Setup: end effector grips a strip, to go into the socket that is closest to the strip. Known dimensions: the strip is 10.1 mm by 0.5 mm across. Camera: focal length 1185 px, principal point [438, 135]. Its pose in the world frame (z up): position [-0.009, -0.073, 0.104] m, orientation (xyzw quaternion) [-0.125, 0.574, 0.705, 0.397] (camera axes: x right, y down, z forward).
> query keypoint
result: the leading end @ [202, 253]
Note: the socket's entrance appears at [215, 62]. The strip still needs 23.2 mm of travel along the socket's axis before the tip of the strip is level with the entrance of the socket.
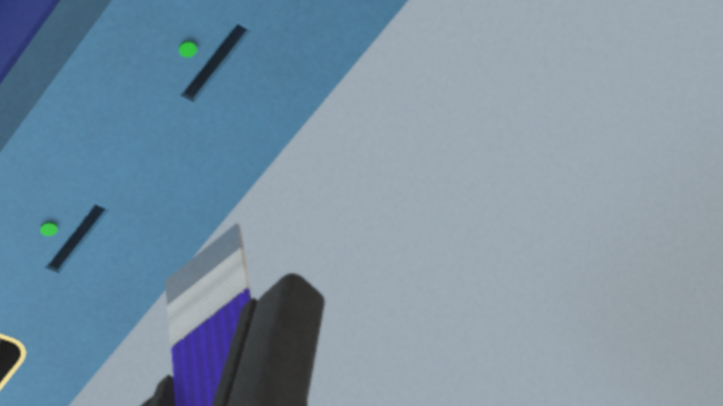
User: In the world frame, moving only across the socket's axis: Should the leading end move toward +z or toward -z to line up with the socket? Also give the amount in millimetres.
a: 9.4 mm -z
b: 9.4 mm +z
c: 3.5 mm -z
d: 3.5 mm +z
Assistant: a
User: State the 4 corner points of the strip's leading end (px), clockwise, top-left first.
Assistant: [165, 280], [236, 223], [239, 225], [168, 282]
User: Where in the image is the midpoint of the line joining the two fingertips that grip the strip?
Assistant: [224, 355]
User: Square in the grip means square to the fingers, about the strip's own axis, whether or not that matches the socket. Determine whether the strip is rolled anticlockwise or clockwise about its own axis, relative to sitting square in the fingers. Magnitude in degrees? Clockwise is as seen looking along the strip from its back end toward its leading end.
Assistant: 4.9° clockwise
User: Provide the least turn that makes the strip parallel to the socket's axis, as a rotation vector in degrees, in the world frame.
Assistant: [0, 0, -3]
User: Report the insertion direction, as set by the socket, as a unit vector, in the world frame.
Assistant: [0.80, 0.60, 0.00]
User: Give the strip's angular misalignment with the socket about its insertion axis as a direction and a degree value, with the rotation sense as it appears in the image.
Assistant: clockwise 11.9 deg
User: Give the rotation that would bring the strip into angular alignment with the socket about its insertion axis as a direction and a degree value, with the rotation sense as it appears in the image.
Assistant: anticlockwise 11.9 deg
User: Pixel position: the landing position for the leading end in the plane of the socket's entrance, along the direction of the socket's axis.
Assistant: [179, 125]
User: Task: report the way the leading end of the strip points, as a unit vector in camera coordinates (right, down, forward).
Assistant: [-0.23, -0.56, 0.79]
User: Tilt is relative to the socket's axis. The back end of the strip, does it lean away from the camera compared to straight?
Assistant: No
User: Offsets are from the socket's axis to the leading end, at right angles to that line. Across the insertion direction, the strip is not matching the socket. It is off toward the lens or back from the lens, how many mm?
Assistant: Back from the lens, 7.8 mm.
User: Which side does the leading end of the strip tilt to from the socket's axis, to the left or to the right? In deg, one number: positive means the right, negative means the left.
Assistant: 2.0
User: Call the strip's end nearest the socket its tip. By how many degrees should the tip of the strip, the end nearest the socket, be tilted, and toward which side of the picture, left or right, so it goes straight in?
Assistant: 2.0° to the left
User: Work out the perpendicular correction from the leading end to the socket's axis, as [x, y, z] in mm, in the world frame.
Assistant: [0.8, -1.1, -9.4]
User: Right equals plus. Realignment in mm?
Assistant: 5.5 mm
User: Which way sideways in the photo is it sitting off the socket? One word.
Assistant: left
